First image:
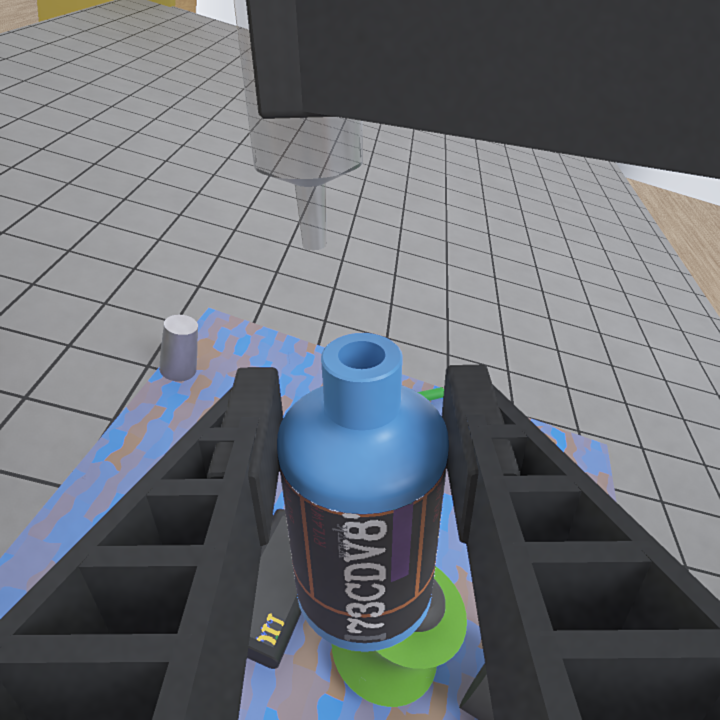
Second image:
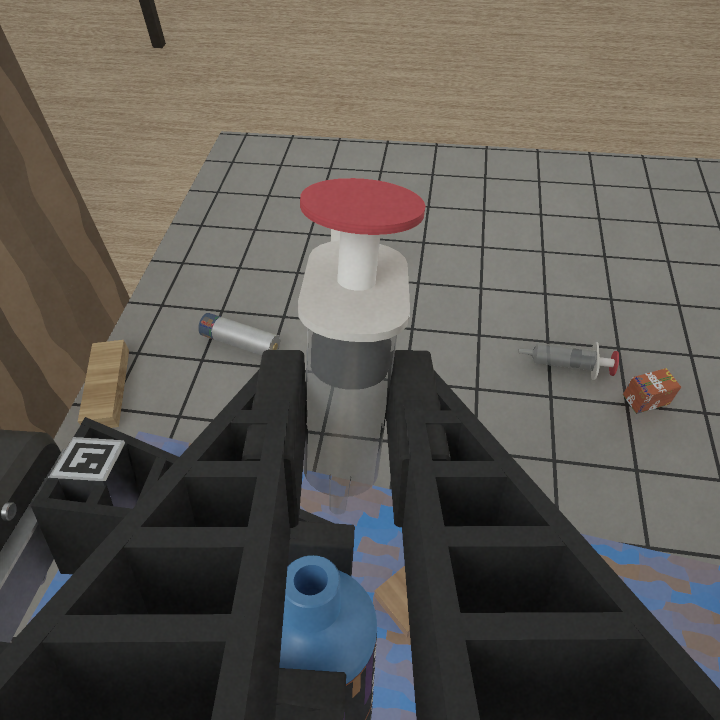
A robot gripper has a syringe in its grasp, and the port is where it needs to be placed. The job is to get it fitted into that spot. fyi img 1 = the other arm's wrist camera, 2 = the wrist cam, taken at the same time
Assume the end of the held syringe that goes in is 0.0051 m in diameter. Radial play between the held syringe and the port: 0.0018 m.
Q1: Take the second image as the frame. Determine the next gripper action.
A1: Tilt the syringe's back end 4 degrees to the left, pivoting on its tip. Move the syringe 7.3 mm to the left and 7.0 mm toward the viewer. Then guide it straight in.
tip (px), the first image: [314, 245]
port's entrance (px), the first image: [361, 354]
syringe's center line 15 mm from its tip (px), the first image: [308, 154]
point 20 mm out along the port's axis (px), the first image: [360, 254]
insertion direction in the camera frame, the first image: [0.01, 0.79, 0.61]
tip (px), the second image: [337, 508]
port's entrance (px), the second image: [310, 579]
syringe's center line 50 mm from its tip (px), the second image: [351, 335]
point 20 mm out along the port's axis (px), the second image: [307, 529]
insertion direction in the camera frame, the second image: [-0.01, 0.79, 0.61]
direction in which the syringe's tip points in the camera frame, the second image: [-0.07, 0.80, 0.60]
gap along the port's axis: 18.5 mm
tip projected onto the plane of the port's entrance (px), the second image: [338, 554]
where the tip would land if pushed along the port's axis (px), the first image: [320, 335]
